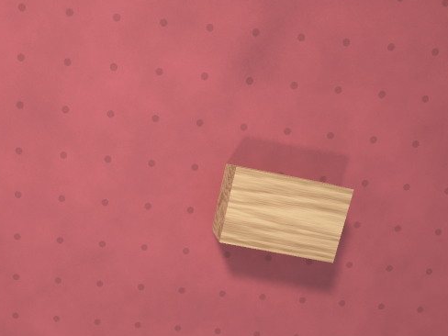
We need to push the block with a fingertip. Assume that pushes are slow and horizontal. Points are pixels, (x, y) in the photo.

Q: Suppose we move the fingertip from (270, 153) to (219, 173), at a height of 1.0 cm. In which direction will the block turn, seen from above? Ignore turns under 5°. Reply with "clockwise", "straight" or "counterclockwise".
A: counterclockwise
